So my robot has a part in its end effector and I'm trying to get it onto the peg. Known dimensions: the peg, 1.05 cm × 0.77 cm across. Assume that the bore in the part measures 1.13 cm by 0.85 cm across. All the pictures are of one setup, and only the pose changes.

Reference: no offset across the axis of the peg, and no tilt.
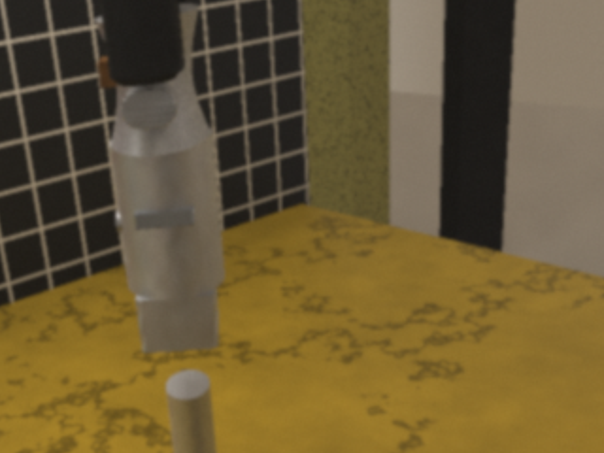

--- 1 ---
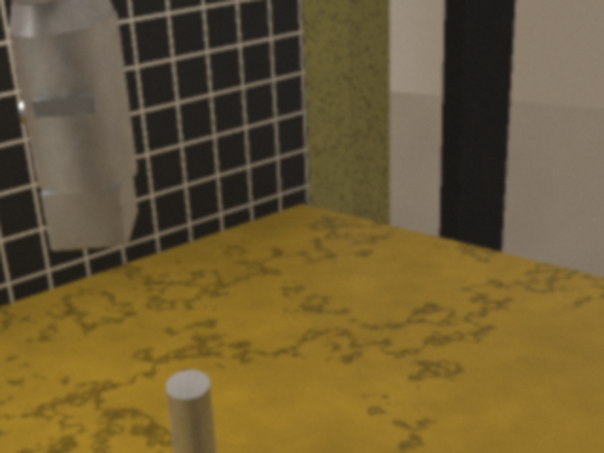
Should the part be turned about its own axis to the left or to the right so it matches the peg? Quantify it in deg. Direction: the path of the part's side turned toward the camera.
1 deg right

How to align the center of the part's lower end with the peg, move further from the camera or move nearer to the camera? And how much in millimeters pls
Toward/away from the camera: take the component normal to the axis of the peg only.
3.0 mm nearer

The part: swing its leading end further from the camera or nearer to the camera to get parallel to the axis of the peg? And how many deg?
4 deg nearer
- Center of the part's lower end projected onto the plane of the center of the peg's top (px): (118, 384)
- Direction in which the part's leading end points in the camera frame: [0.12, 0.88, 0.46]
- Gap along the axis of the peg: 28.8 mm

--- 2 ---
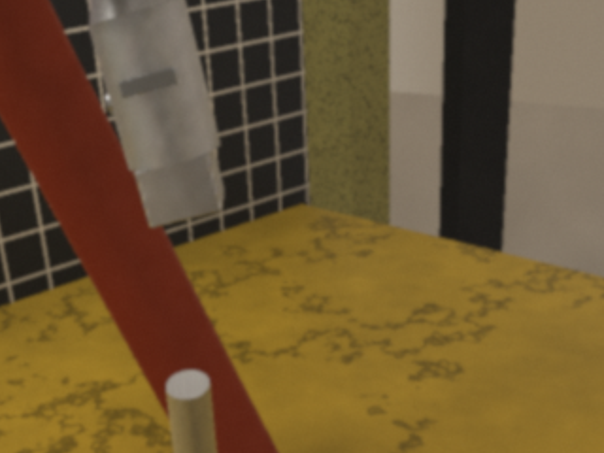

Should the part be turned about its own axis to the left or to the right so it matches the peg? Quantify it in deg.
1 deg right

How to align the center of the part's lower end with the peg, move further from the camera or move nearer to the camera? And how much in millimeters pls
10.5 mm nearer

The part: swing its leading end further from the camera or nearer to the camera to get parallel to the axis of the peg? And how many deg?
4 deg further
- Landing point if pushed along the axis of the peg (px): (203, 355)
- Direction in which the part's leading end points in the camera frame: [0.27, 0.91, 0.32]
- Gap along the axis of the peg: 28.2 mm

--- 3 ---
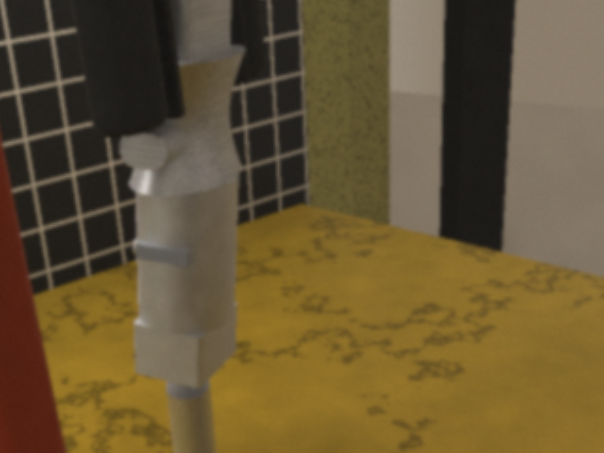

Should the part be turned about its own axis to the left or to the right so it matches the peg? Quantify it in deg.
24 deg right

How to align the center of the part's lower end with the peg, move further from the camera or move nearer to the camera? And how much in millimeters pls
0.0 mm

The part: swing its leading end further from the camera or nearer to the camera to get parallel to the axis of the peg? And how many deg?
1 deg nearer

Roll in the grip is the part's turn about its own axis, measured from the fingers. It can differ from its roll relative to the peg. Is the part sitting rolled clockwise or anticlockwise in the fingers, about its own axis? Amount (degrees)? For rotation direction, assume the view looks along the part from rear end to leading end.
0 deg
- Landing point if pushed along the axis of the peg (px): (188, 384)
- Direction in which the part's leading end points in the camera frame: [0.02, 0.91, 0.42]
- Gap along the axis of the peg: 4.3 mm

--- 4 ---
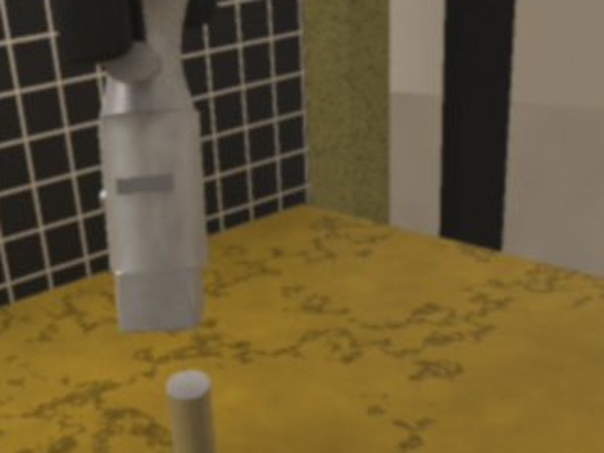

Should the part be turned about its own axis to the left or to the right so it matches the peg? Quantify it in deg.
3 deg right

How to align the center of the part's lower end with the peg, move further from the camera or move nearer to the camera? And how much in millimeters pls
3.2 mm further

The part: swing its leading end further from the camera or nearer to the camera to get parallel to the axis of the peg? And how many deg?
14 deg further
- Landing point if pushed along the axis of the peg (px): (171, 395)
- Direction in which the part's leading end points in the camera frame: [0.07, 0.98, 0.16]
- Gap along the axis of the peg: 13.7 mm
